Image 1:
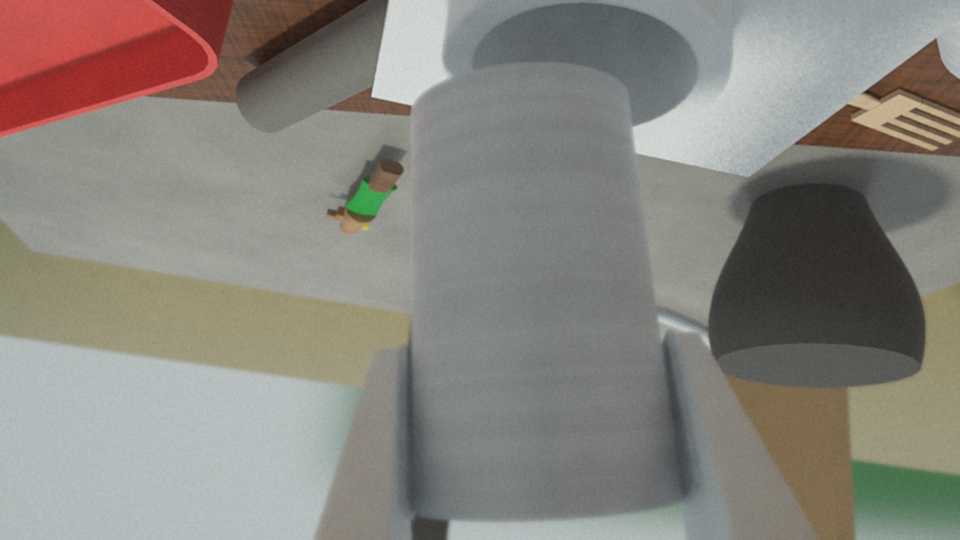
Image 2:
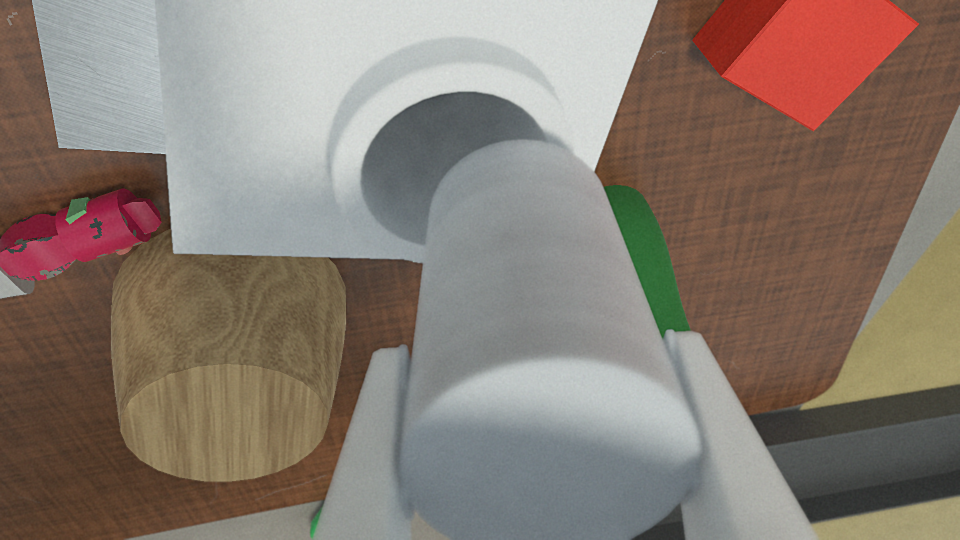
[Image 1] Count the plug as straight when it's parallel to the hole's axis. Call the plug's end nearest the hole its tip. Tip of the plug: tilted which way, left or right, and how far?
9° to the left
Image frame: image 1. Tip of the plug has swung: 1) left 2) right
1
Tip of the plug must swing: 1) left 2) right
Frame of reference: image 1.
2
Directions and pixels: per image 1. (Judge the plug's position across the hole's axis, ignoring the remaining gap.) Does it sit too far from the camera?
No.
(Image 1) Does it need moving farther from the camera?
Yes.
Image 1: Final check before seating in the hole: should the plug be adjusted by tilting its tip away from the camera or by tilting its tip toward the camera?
It should be adjusted by tilting its tip 9° away from the camera.
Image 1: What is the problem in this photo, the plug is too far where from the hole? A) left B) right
A
